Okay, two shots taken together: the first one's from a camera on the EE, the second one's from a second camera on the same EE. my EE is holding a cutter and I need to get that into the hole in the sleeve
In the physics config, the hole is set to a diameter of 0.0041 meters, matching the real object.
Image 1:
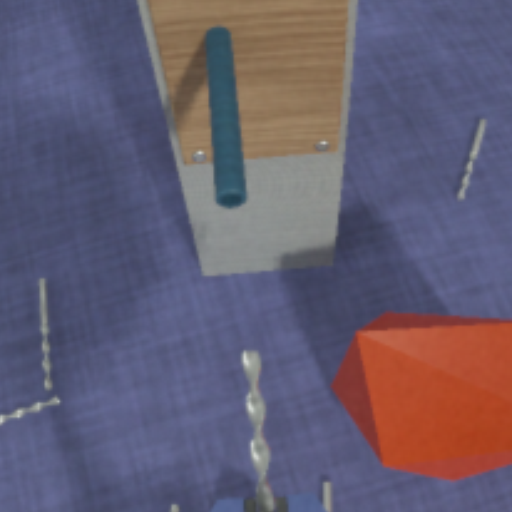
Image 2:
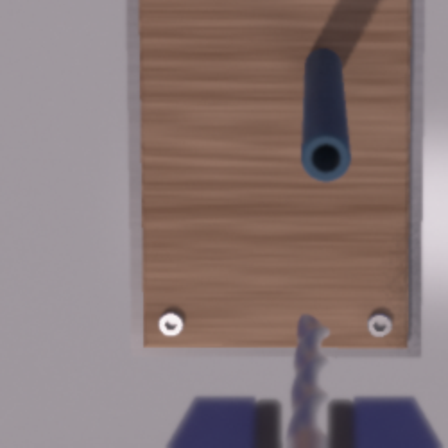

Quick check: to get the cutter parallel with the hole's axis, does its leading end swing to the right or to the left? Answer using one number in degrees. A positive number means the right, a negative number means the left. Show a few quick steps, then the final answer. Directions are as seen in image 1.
Leading end at (250, 352)
20 mm back along its center line: (261, 461)
If it were straight, that would be at (258, 459)
The difference has a component of 2.3 px to the right
At about 5.72 px/mm, that's 2.3 / 5.72 = 0.4 mm
Its rear end leans asin(0.4 / 20) = 1° that way, so its leading end points to the left
So: 1
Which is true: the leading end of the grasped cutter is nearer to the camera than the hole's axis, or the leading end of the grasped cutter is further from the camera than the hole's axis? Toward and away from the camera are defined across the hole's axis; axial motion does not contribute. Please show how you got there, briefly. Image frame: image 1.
Image 1: leading end at (250, 352), hole at (231, 200)
Image 2: leading end at (313, 326), hole at (326, 158)
Let g be the gap along the axis, d the offset away from image 1's camera, and s the offset to the right in image 1
s ≈ 1.5 mm
In image 1 it looks 27.7 mm out along the axis: 0.82 g + 0.58 d = 27.7
In image 2 it looks 17.1 mm out along the axis: 0.31 g - 0.95 d - 0.06 s = 17.1
Solving: g = 37.8 mm, d = -5.7 mm
So: nearer
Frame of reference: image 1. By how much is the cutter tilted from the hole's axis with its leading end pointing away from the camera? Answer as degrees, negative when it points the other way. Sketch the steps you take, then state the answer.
If it were straight, the cutter would be seen about 68° from end-on
It's seen about 75° from end-on
Its rear end leans 75 - 68 = 7° further from the camera, so its leading end points nearer to the camera
So: -7
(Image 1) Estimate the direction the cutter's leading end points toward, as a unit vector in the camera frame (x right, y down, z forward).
[-0.08, -0.97, 0.23]
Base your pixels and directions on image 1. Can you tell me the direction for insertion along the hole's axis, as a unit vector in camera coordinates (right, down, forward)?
[-0.05, -0.93, 0.35]
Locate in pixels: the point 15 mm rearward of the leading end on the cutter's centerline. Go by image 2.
(310, 381)
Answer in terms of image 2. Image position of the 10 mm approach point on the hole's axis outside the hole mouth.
(326, 182)
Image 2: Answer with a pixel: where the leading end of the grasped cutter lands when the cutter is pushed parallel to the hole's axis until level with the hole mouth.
(314, 199)
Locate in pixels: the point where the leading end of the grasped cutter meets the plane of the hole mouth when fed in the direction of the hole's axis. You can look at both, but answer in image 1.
(237, 183)
